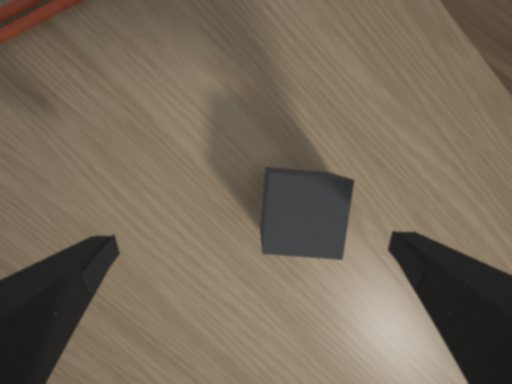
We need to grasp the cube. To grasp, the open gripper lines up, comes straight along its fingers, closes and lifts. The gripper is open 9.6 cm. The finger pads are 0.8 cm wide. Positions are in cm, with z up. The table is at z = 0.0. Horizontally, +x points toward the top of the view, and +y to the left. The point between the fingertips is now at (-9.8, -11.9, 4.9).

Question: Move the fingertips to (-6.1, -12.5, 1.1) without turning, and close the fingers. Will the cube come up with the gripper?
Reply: No.

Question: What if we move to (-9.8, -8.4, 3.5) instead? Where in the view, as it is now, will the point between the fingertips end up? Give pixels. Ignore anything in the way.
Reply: (167, 230)

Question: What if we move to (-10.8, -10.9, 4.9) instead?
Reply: (227, 268)

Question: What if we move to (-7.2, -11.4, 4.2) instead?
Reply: (240, 165)

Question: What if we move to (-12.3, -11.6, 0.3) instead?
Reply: (249, 255)

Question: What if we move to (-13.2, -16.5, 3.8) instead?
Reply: (365, 309)

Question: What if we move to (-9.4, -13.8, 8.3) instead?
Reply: (344, 280)

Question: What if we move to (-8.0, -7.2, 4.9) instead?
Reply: (116, 191)

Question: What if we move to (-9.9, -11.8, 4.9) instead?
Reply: (252, 242)
